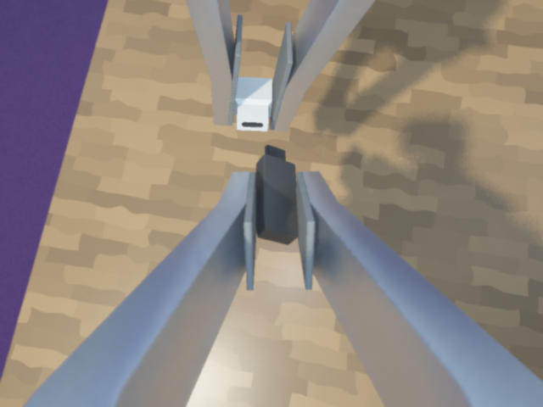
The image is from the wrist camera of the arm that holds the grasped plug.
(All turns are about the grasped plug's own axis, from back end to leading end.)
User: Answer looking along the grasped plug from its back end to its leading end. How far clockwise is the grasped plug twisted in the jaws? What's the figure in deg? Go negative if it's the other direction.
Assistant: 28
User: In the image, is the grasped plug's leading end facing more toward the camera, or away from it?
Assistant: away
